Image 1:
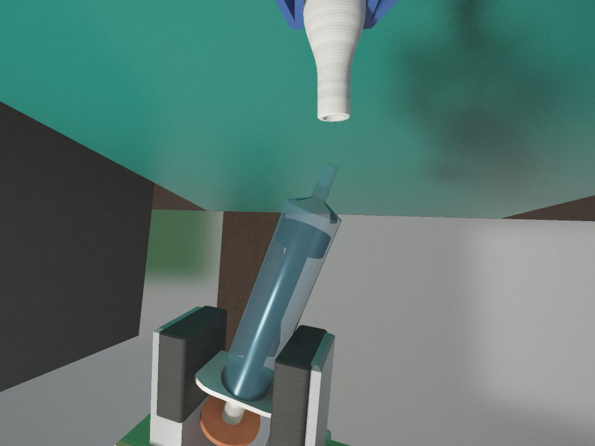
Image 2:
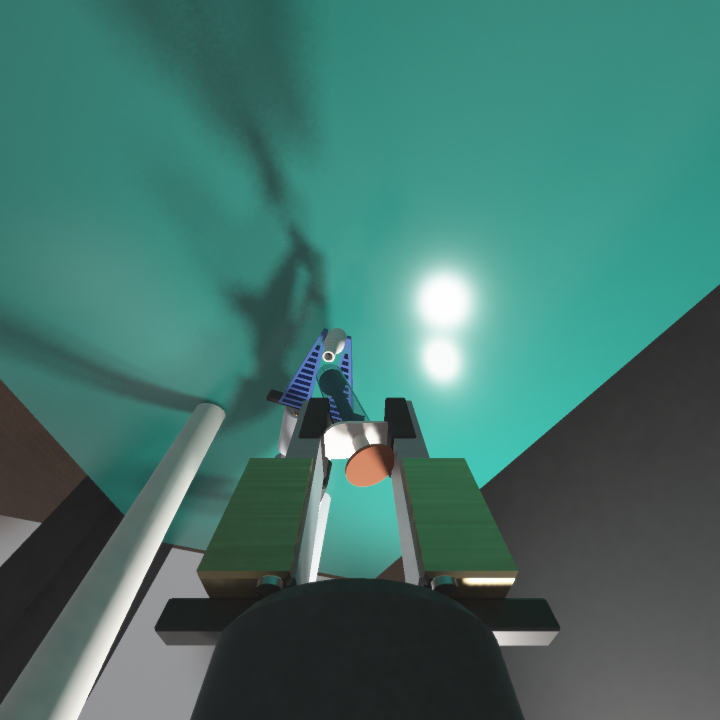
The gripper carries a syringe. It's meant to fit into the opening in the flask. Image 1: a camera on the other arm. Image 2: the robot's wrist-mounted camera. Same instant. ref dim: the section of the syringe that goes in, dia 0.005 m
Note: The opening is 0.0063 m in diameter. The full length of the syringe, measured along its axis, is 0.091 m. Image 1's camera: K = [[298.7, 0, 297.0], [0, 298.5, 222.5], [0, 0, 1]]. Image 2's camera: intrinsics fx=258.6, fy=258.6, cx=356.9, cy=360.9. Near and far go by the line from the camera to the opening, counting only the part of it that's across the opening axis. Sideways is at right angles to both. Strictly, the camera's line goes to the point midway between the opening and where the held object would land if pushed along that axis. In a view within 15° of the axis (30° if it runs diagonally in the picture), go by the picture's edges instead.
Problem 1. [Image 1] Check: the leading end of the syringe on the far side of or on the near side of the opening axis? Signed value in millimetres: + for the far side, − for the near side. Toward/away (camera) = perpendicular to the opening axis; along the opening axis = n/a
-1.9

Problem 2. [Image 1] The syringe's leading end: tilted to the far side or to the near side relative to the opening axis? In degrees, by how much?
2° to the near side

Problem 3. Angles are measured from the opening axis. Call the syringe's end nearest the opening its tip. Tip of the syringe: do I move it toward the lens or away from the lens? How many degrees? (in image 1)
Away from the lens, 2°

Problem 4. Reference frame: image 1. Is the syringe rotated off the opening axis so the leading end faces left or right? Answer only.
right

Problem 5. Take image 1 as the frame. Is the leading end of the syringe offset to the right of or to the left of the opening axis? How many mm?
0.4 mm left

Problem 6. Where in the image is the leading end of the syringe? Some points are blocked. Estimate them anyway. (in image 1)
[332, 165]

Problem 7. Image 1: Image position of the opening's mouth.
[333, 118]

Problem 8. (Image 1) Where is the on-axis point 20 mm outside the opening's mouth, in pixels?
[333, 189]

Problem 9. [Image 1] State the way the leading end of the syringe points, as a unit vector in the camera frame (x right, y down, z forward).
[0.36, -0.91, -0.19]

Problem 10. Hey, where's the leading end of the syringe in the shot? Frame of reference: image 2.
[325, 366]

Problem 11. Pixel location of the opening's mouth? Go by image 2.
[328, 356]

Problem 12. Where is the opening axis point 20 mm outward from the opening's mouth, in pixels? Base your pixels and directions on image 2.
[322, 368]

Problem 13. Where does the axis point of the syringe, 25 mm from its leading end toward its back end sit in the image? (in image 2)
[333, 384]

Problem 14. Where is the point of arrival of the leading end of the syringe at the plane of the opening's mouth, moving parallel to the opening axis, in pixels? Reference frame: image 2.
[328, 359]

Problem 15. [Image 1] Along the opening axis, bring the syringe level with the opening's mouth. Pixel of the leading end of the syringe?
[332, 116]

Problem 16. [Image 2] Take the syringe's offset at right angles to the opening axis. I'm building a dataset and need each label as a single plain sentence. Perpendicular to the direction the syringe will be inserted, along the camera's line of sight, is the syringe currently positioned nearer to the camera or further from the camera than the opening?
It is positioned further from the camera.

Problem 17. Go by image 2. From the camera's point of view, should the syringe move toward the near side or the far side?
Toward the near side.
